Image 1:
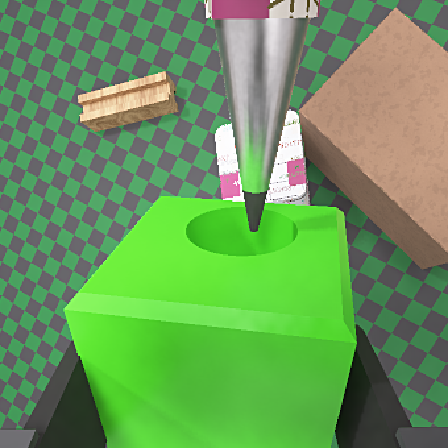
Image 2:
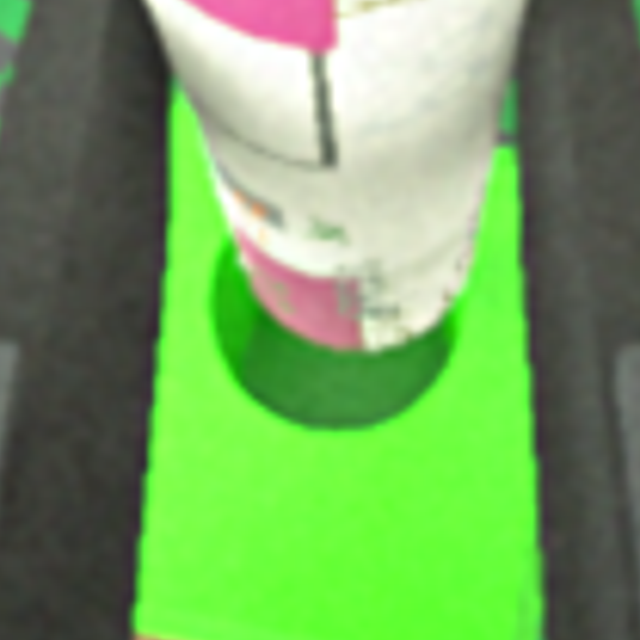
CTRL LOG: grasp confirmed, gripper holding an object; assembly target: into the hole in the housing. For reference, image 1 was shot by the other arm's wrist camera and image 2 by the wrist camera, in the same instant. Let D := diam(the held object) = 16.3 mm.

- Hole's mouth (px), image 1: (241, 228)
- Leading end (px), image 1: (253, 230)
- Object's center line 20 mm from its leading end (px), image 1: (257, 118)
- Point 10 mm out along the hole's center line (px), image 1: (242, 178)
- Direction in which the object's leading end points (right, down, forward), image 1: [0.01, 0.79, 0.61]
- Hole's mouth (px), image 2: (336, 300)
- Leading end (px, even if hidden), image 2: (364, 311)
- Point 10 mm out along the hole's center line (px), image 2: (332, 277)
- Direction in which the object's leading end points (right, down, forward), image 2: [0.03, 0.41, 0.91]
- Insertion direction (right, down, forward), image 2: [0.03, 0.41, 0.91]
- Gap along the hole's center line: 0.02 cm
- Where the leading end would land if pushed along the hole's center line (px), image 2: (364, 311)
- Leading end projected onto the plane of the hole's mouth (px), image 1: (253, 230)

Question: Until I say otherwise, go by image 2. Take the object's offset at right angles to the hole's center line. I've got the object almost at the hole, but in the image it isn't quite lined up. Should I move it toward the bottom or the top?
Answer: top

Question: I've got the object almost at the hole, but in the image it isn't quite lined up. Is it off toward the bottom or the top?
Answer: bottom

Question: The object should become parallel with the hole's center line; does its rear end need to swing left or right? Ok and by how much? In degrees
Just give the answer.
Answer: 0 deg

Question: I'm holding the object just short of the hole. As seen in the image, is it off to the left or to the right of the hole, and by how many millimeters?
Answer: To the right, 2.4 mm

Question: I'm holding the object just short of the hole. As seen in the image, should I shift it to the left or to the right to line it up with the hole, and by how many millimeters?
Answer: To the left, 2.4 mm
